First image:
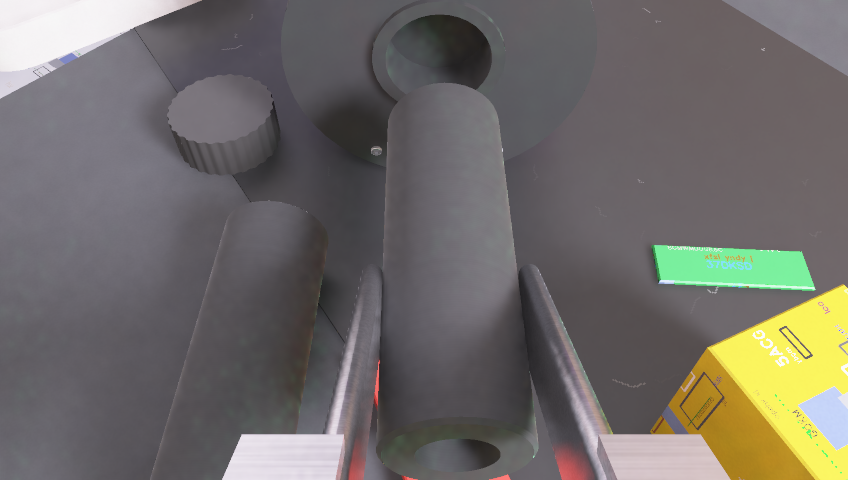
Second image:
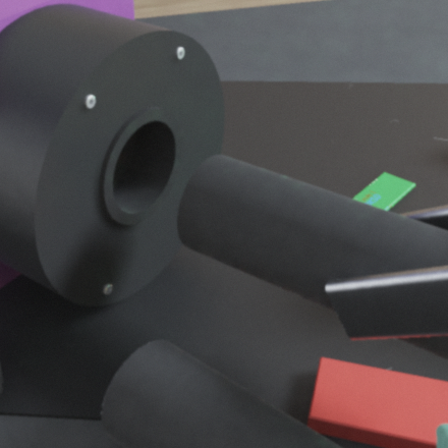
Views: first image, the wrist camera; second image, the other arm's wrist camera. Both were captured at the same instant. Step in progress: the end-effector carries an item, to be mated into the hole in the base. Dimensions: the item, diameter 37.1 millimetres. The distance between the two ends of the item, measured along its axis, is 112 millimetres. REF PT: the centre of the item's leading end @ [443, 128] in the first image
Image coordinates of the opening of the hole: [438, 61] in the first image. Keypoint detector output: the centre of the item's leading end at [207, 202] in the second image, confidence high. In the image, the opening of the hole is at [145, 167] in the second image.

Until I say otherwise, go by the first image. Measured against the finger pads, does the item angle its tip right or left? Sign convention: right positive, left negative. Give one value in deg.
-1

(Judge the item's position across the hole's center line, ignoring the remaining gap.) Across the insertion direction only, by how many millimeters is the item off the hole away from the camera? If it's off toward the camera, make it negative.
+5 mm

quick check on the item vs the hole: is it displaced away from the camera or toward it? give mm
away from the camera, 5 mm

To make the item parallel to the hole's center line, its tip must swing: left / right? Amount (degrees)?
Right, 1 deg

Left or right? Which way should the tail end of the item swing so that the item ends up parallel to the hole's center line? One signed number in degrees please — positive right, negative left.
-1

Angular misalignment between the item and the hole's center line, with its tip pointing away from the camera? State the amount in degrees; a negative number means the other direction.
+1
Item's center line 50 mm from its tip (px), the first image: [448, 244]
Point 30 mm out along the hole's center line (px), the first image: [440, 118]
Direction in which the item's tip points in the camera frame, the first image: [-0.01, -0.77, 0.63]
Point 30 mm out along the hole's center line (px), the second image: [208, 193]
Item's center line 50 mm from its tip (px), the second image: [327, 248]
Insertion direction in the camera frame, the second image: [-0.78, -0.33, 0.53]
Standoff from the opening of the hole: 29 mm
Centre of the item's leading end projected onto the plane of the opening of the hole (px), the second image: [148, 177]
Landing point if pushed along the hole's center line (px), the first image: [441, 73]

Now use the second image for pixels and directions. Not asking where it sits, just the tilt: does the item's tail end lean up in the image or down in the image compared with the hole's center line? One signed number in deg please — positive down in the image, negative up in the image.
-1
